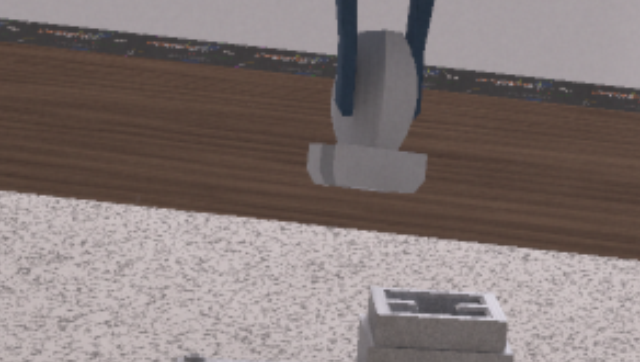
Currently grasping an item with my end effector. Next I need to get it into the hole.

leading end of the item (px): (363, 188)
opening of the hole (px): (437, 303)
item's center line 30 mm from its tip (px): (376, 70)
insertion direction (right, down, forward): [-0.07, 0.97, 0.22]
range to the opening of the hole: 64.3 cm
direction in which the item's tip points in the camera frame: [-0.11, 0.99, 0.03]
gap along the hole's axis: 30.3 mm
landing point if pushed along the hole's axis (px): (355, 305)
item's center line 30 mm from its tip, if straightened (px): (372, 70)
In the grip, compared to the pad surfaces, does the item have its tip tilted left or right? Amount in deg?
left, 4°
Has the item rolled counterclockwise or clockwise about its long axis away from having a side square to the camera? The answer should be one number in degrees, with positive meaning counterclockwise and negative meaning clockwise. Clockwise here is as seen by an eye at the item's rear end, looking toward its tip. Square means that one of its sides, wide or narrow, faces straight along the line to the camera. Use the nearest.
+27
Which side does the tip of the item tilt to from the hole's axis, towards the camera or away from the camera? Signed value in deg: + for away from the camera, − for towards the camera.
-11
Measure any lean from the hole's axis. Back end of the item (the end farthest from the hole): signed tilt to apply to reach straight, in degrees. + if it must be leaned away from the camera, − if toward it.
-11°
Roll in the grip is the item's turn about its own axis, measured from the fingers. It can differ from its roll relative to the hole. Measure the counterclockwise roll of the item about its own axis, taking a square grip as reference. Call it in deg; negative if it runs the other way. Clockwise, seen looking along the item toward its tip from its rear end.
+19
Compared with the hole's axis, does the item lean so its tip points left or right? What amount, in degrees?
left, 2°
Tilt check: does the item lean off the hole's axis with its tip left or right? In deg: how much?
left, 2°
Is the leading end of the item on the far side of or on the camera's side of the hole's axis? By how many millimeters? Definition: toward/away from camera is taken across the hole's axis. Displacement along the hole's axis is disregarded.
Can't tell exactly from this view: probably between 18.0 mm to the camera's side and 6.0 mm to the camera's side. I'd look again from closer, or from another side.
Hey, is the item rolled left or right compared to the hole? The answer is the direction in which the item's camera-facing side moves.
right
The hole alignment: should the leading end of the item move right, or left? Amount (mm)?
right, 20.9 mm
